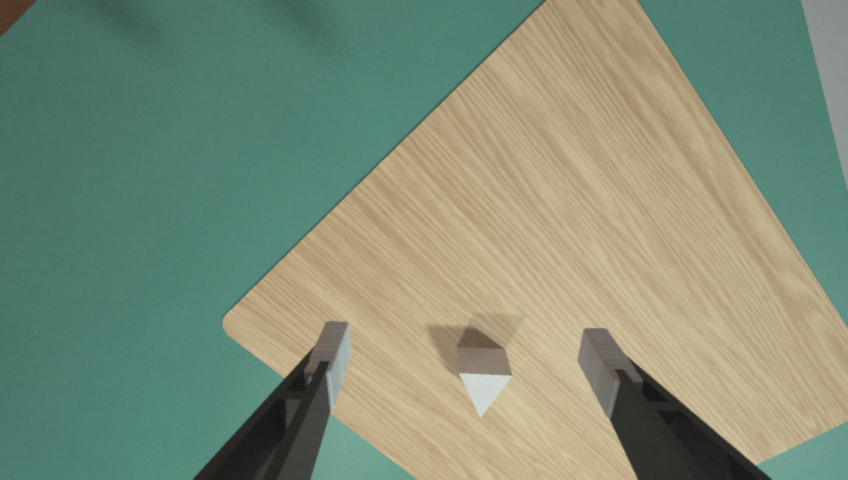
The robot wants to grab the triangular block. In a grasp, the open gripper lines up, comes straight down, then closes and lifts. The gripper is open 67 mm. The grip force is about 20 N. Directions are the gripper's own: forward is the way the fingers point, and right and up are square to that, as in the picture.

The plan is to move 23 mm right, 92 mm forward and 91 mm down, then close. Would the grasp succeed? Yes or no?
Yes

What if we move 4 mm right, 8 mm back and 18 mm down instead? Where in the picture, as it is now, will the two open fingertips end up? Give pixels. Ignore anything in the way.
(363, 404) and (593, 411)
